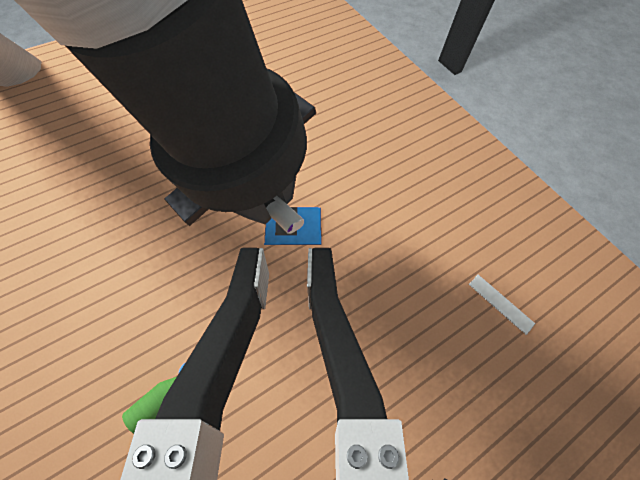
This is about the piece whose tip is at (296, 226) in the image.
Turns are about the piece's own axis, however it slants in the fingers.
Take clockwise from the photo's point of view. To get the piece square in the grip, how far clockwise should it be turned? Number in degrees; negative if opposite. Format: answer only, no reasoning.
-27
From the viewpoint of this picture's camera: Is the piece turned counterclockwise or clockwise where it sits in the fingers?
Clockwise
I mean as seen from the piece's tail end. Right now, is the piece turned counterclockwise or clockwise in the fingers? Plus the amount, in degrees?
27° counterclockwise
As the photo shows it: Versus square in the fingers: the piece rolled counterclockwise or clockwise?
Clockwise
